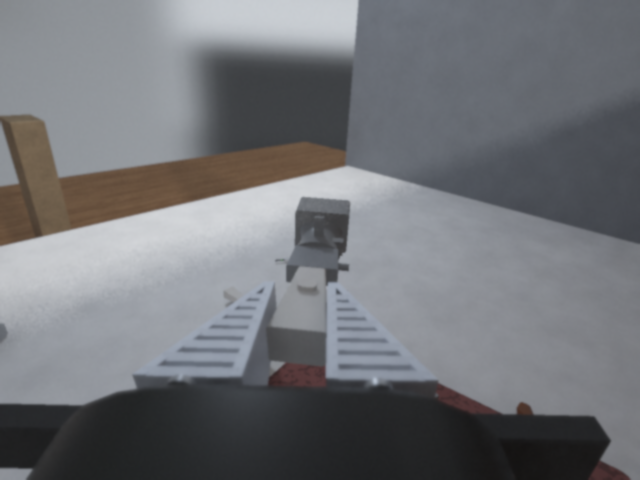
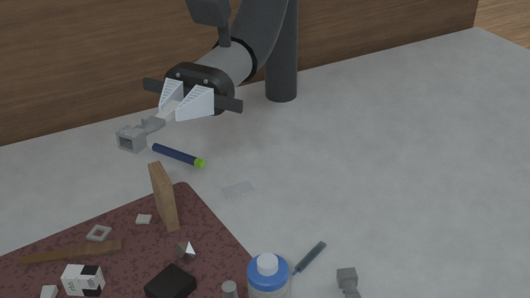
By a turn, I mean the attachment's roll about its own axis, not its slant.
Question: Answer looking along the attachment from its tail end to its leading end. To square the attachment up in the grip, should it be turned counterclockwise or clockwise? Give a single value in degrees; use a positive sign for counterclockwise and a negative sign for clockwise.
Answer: 3
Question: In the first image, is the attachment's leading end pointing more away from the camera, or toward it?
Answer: away
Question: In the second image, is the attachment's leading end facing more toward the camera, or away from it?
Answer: toward
